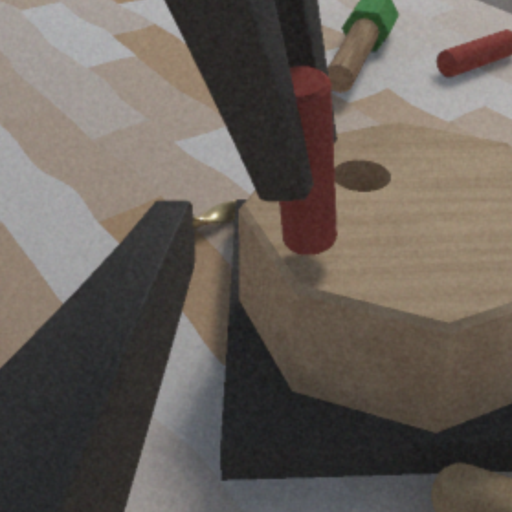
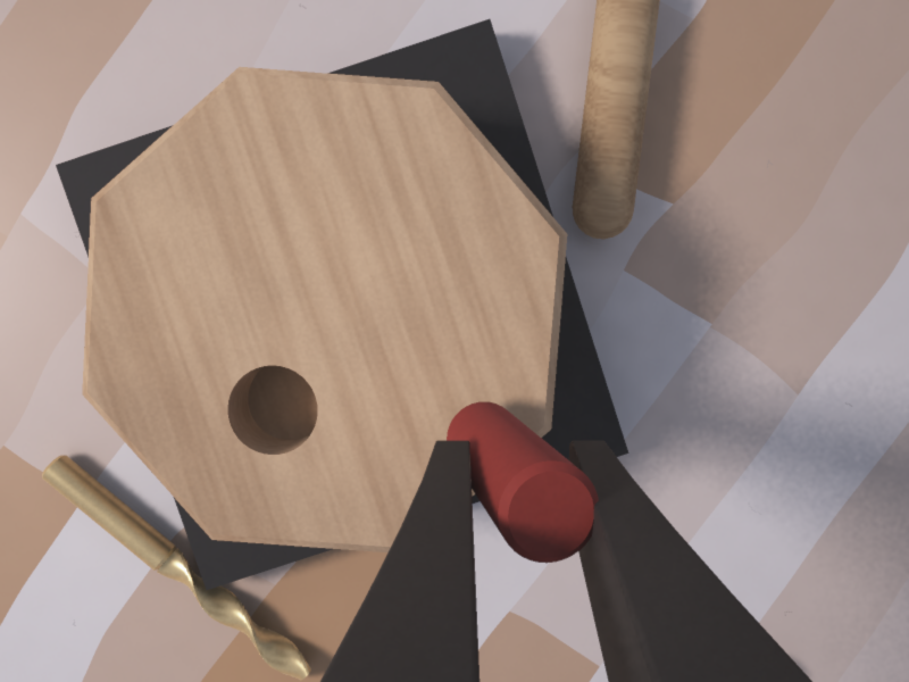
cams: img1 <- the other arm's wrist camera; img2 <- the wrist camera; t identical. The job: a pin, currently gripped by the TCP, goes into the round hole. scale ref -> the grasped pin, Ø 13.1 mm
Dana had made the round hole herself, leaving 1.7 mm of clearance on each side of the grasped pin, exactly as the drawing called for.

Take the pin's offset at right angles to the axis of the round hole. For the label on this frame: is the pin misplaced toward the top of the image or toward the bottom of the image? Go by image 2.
Bottom

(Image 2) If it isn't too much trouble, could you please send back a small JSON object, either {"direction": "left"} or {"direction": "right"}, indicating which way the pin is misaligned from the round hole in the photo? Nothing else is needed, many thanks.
{"direction": "right"}

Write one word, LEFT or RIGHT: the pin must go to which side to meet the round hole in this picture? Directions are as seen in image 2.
LEFT

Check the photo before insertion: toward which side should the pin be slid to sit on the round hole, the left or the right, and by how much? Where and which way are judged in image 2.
The left, 38 mm

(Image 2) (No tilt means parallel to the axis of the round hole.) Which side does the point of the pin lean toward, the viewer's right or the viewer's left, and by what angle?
The viewer's left, 8.9°

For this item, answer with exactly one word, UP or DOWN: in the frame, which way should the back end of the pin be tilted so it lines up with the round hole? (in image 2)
UP

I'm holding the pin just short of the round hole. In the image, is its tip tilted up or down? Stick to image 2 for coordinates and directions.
Up

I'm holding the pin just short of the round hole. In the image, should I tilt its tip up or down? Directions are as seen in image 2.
Down
